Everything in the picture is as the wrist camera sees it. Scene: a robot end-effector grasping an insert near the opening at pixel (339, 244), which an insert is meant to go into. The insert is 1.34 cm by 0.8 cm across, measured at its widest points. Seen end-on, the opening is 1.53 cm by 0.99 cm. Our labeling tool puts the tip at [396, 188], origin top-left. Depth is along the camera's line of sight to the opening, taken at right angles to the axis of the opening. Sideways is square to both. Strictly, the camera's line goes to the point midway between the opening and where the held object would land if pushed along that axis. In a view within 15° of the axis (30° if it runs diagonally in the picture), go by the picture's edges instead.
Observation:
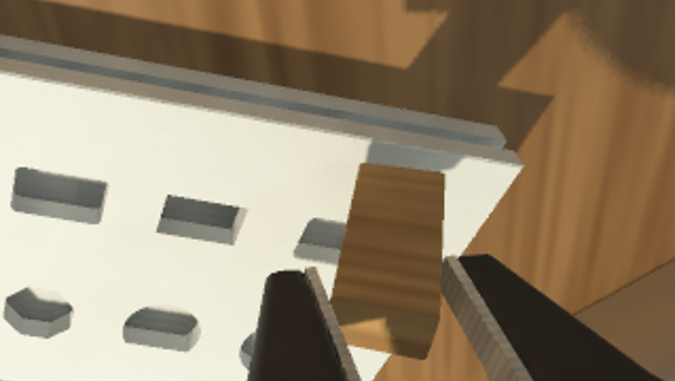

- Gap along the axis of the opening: 5.9 mm
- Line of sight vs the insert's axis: 29 degrees
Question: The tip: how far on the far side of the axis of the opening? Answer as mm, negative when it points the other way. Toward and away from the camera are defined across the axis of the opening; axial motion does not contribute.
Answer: -12.7
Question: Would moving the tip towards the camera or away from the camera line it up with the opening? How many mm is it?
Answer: 12.7 mm away
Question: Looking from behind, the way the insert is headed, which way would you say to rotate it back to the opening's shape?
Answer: Clockwise.
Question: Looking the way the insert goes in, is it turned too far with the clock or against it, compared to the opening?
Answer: Against it
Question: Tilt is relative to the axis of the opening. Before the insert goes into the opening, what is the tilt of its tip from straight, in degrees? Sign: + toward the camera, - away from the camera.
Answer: -12°
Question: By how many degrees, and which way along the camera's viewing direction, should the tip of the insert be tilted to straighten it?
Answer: 12° toward the camera
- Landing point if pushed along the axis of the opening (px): [388, 169]
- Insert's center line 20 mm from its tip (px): [388, 254]
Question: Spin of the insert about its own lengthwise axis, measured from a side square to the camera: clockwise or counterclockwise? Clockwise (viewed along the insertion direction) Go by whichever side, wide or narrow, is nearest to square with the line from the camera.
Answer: Clockwise
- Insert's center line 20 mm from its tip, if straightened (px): [431, 265]
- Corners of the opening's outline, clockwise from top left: [311, 217], [389, 230], [366, 269], [291, 257]
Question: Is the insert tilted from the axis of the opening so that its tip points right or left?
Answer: Right
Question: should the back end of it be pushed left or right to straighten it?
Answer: right
